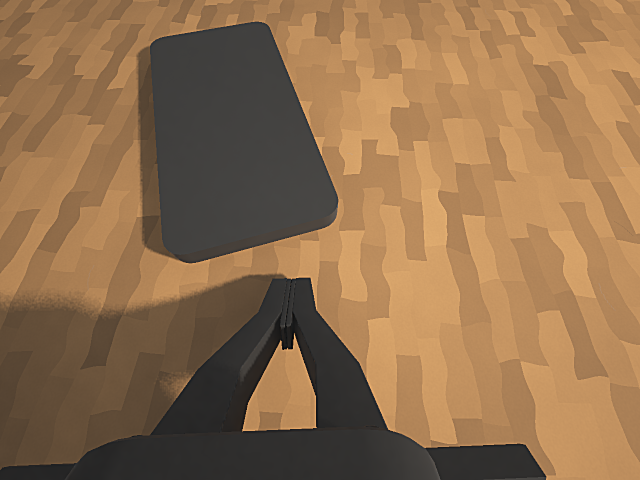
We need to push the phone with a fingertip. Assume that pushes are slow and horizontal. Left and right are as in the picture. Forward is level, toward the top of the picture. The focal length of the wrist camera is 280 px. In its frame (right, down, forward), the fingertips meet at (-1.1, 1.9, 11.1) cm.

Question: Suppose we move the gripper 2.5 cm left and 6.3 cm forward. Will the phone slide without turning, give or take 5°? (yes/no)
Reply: yes

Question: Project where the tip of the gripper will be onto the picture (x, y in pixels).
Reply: (246, 165)
